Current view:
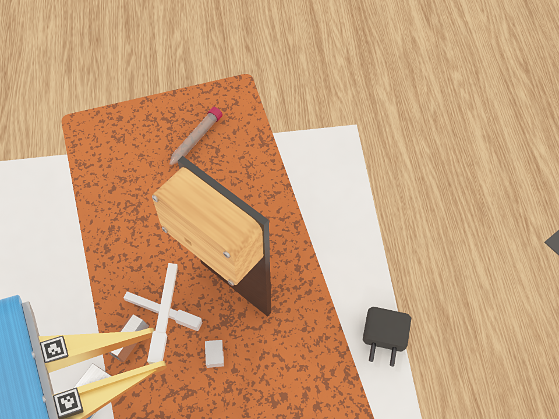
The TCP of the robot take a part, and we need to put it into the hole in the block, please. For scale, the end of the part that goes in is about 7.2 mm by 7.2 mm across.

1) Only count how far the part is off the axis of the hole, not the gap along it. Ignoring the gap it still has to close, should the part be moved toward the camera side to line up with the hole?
Yes

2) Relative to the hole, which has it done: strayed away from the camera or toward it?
away

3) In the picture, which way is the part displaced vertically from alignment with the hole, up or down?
Down

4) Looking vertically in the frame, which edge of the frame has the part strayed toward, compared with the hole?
The bottom edge

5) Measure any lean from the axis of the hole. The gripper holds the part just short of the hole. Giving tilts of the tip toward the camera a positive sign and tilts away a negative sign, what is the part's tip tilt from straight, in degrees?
-5°

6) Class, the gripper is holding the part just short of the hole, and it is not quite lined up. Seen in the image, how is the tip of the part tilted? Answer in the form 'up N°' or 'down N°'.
up 33°

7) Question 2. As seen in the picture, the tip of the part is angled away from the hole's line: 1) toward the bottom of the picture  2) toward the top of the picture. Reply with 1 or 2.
2

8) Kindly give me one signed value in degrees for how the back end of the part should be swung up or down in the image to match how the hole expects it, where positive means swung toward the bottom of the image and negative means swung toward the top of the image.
-33°
